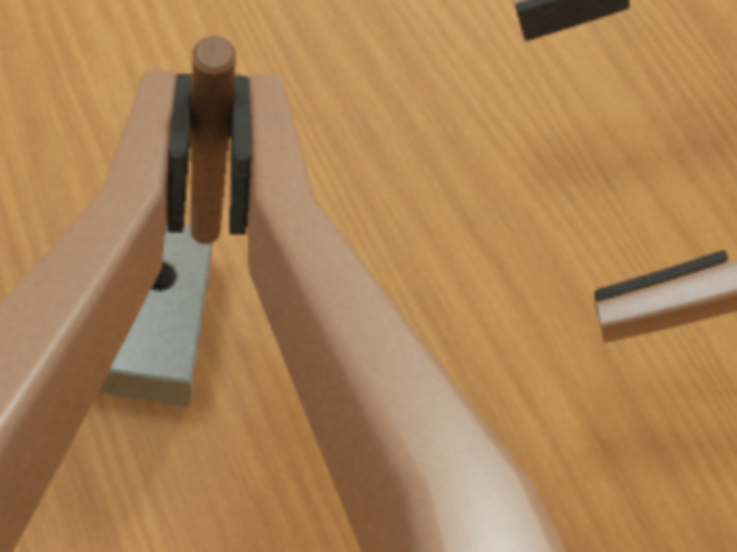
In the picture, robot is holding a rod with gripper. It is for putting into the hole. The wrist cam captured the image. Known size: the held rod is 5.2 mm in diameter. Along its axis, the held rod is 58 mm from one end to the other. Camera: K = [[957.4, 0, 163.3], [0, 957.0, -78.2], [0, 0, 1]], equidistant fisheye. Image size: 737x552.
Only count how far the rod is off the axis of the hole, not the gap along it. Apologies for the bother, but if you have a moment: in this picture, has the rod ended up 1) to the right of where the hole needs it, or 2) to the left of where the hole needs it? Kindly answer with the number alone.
1
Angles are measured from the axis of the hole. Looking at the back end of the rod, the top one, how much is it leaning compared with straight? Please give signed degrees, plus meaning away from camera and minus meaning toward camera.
-5°
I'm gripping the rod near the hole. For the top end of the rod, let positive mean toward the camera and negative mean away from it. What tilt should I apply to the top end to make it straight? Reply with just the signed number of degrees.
-5
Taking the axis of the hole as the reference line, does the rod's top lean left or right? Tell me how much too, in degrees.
1 degree left
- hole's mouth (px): [159, 275]
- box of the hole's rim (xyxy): [143, 260, 176, 290]
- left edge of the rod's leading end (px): [193, 231]
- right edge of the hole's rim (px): [176, 276]
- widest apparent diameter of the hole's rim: 33 px
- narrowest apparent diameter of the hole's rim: 29 px
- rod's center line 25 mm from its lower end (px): [208, 171]
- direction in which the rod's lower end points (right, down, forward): [0.02, 0.63, 0.77]
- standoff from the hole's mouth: 19.8 mm
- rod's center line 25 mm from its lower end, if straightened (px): [211, 158]
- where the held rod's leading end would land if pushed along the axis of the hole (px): [201, 276]
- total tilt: 5 degrees
